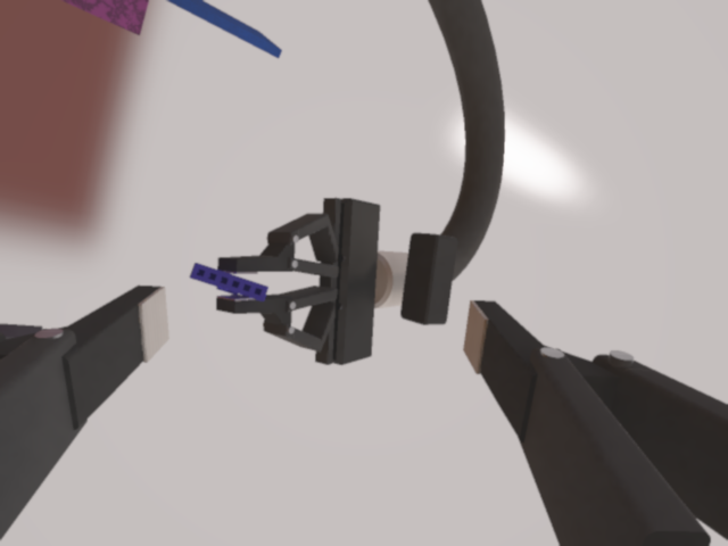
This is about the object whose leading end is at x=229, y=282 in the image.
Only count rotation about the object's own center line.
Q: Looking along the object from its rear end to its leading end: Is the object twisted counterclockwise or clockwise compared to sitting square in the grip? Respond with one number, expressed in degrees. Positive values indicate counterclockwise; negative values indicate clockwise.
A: 17
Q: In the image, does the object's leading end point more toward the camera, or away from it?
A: Toward
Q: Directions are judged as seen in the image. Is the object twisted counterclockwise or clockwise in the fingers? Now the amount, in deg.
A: 17° clockwise
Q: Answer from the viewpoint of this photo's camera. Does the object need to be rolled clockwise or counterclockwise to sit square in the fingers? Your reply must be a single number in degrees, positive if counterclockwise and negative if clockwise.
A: 17
